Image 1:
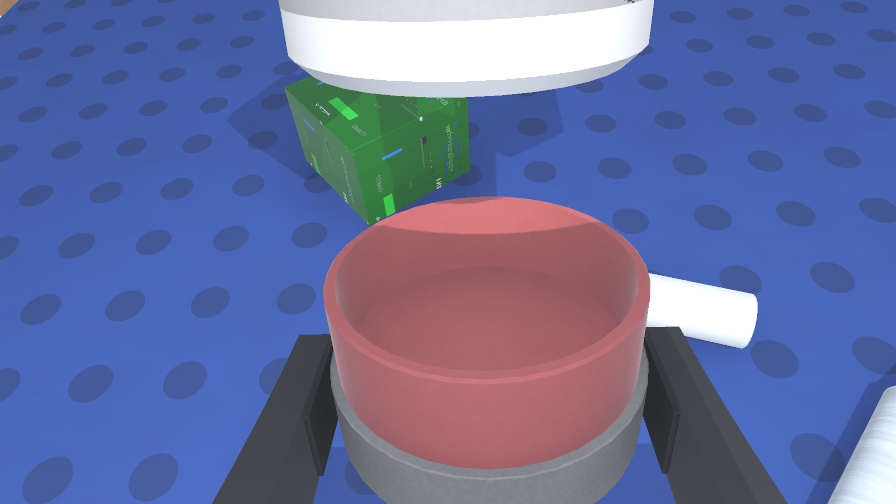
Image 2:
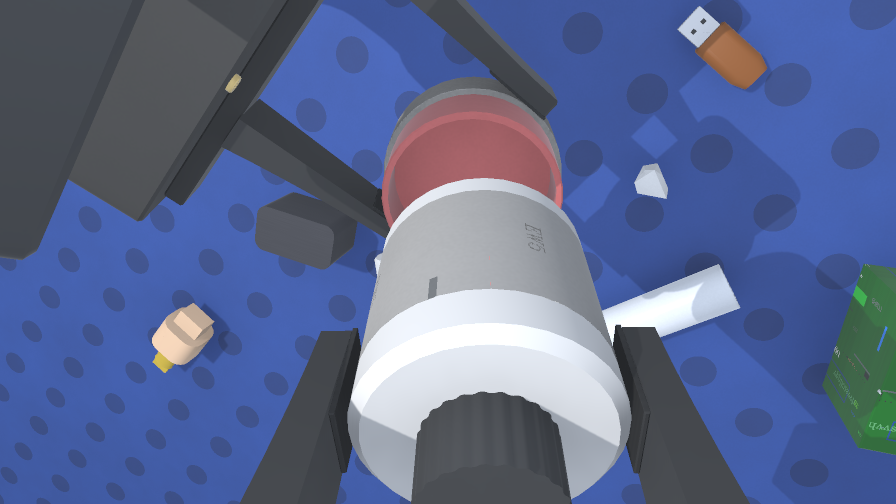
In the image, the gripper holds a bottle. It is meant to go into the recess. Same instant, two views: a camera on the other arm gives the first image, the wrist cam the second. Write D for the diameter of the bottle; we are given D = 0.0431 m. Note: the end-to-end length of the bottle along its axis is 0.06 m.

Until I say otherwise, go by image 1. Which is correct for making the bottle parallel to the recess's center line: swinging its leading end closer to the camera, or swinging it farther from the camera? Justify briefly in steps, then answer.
If it were straight, the bottle would be seen about 77° from end-on
It's seen about 79° from end-on
Its rear end leans 79 - 77 = 2° farther from the camera, so its leading end points closer to the camera
Final answer: Farther
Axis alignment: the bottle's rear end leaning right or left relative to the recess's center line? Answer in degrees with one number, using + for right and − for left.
1
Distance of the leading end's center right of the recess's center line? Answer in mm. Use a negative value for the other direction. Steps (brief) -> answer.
Leading end at x=466, y=55, recess at x=483, y=267
Gap along the axis ≈ 30.6 mm
Pushed straight in, it lands at x=474, y=260
Its miss has a component of 8.7 px left
Scale that way ≈ 6.62 px/mm
Offset = 8.7 / 6.62 = 1.3 mm
Final answer: -1.3
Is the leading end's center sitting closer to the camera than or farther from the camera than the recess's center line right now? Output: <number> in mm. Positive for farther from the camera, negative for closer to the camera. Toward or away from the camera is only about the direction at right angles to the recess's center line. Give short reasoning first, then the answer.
Image 1: leading end at x=466, y=55, recess at x=483, y=267
Image 2: leading end at x=481, y=263, recess at x=471, y=200
Let g be the gap along the axis, d the offset away from image 1's camera, and s the offset to the right in image 1
s ≈ -1.3 mm
In image 1 it looks 26.6 mm out along the axis: 0.83 g + 0.55 d = 26.6
In image 2 it looks 2.3 mm across the axis (right is positive): 0.77 d - 0.64 s = 2.3
Solving: g = 30.8 mm, d = 1.9 mm
Final answer: 1.9
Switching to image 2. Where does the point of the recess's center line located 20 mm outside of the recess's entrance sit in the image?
x=471, y=238
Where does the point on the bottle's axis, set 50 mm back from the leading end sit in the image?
x=488, y=453
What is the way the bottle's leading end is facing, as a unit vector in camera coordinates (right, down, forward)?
[0.03, -0.55, 0.84]
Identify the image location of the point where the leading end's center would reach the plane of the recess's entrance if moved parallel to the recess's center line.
x=480, y=201
